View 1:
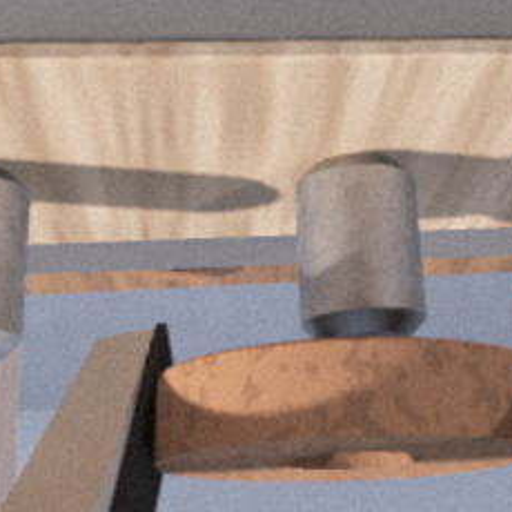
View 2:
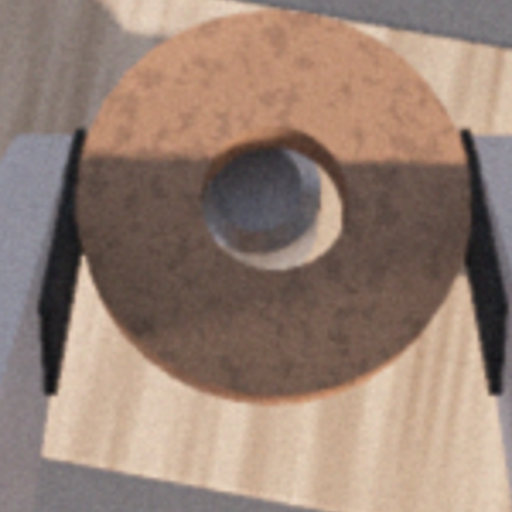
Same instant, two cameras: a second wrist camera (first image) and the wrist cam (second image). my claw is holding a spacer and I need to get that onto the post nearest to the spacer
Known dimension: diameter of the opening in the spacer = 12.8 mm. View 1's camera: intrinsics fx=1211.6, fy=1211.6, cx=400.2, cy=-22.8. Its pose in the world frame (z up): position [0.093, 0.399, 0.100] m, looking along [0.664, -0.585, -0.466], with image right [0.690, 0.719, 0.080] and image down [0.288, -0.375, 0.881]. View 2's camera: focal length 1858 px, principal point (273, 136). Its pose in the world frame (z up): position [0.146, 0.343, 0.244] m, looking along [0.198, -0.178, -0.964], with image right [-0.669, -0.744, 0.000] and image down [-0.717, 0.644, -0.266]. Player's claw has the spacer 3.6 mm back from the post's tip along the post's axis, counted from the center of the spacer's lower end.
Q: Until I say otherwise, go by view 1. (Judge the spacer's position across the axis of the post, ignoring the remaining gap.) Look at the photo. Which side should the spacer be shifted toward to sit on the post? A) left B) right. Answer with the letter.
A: B
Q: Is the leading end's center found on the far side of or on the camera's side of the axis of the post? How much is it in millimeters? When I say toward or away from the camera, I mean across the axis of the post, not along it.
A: Camera's side, 3.6 mm
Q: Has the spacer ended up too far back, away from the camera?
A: No
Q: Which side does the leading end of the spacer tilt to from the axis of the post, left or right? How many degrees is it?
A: Right, 2.3°
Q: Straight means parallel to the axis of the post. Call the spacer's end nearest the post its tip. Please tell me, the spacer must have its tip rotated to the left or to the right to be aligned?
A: To the left.
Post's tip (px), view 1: (365, 341)
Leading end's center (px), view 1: (350, 375)
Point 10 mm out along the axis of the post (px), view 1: (372, 453)
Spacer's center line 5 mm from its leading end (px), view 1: (351, 433)
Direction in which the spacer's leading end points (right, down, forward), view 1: [-0.04, -0.88, 0.47]
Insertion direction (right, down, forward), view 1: [-0.08, -0.88, 0.47]
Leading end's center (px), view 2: (271, 216)
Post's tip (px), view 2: (256, 186)
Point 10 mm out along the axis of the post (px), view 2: (255, 158)
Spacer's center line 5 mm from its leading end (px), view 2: (273, 203)
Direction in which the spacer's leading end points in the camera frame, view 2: [-0.04, 0.27, 0.96]
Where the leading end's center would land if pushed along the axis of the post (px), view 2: (271, 224)
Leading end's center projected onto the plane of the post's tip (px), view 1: (347, 335)
